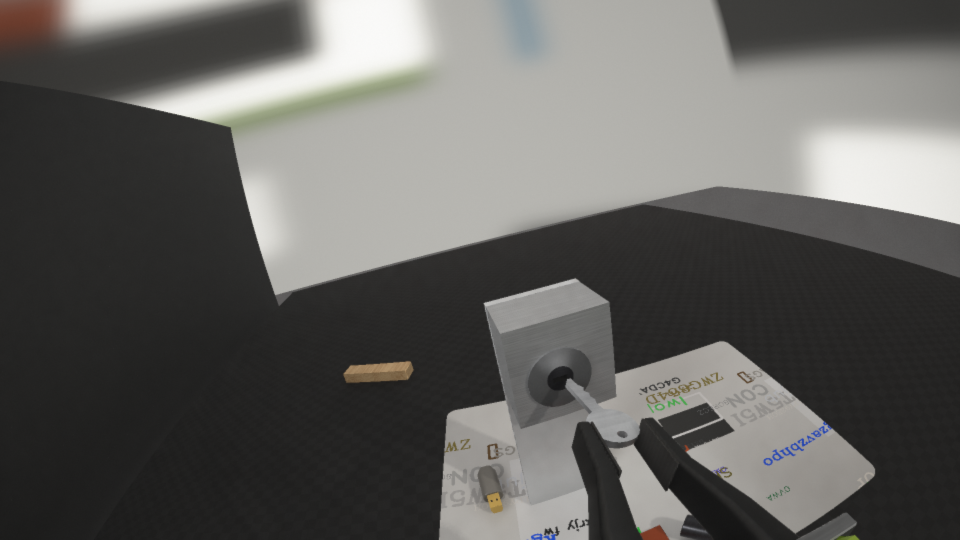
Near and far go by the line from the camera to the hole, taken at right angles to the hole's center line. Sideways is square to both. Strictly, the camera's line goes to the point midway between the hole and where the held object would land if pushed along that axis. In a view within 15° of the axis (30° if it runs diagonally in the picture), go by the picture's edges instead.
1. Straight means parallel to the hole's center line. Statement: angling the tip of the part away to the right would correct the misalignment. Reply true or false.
true
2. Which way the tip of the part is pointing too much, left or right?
It points too much to the left.
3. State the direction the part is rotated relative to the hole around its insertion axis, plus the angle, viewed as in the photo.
clockwise, 17.6°
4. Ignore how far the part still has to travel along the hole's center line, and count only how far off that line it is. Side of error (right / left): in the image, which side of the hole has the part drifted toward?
Right
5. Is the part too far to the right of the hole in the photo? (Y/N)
Y
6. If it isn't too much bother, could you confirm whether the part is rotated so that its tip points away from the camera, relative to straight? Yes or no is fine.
No
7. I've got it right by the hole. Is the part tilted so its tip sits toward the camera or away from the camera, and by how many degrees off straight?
Tip toward the camera, 7.8°
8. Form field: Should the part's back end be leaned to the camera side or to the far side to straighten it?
The back end should be leaned 7.8° to the camera side.
